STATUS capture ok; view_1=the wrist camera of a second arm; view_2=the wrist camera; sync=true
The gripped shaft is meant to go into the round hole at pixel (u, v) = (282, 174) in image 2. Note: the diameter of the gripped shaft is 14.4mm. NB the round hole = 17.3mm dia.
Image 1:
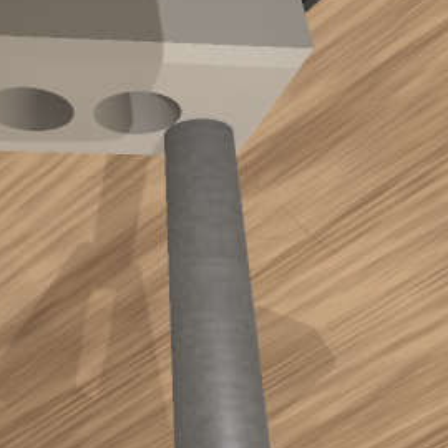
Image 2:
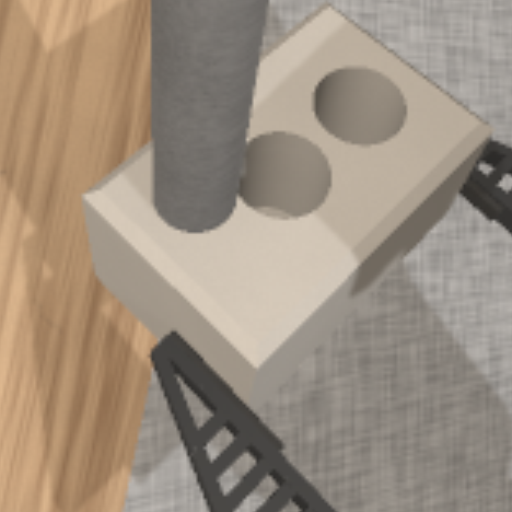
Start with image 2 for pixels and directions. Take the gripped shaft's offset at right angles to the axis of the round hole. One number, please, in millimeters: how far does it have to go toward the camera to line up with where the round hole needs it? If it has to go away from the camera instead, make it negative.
-6.3 mm
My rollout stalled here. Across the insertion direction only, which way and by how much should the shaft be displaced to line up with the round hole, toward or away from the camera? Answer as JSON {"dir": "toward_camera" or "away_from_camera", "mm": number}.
{"dir": "away_from_camera", "mm": 6.3}
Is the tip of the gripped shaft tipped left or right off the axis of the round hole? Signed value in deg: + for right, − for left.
-1
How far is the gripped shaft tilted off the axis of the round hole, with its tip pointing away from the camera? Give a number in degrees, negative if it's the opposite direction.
-1
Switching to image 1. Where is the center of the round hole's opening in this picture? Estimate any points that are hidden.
(137, 114)
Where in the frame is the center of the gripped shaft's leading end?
(198, 134)
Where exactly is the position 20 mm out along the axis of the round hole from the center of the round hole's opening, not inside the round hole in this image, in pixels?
(139, 214)
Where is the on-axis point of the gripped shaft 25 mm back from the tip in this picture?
(207, 256)
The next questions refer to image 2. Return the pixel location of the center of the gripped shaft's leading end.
(194, 194)
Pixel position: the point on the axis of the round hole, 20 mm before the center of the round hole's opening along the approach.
(295, 110)
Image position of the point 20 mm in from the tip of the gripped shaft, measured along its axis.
(199, 130)
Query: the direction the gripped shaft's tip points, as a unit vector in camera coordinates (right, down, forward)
[-0.07, 0.56, 0.82]
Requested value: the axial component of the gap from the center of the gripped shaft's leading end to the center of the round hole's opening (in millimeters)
0.3
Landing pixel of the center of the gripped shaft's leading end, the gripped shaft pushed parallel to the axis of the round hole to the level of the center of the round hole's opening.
(194, 195)
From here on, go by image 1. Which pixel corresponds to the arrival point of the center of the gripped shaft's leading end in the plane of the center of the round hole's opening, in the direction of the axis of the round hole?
(198, 133)
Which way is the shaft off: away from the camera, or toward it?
away
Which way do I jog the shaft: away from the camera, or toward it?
toward
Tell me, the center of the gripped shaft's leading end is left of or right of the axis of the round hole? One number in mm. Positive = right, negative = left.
12.1
